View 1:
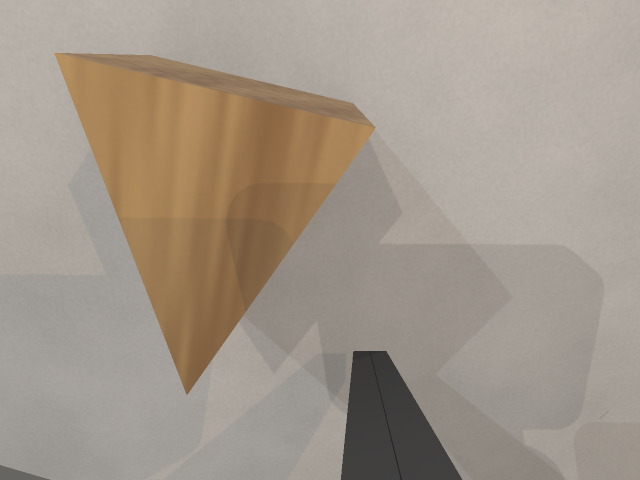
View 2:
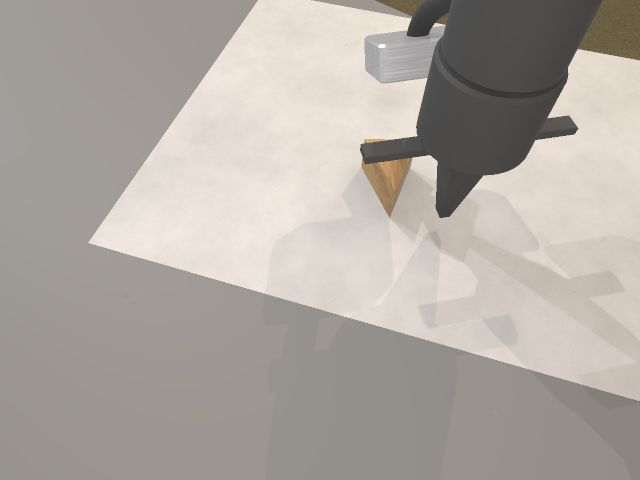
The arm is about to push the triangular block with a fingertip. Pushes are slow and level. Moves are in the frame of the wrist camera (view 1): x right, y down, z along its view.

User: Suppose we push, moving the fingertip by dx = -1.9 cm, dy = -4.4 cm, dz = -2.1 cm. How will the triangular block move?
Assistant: It slides, and turns counterclockwise by about 30° (seen from above).

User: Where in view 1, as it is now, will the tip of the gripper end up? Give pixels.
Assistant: (274, 153)

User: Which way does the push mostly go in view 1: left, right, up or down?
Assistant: up

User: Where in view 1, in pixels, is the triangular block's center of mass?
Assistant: (228, 185)

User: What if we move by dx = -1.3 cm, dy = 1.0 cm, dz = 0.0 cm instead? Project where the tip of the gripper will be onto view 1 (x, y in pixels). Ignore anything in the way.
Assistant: (311, 405)

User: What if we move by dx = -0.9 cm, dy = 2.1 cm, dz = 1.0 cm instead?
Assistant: (327, 433)
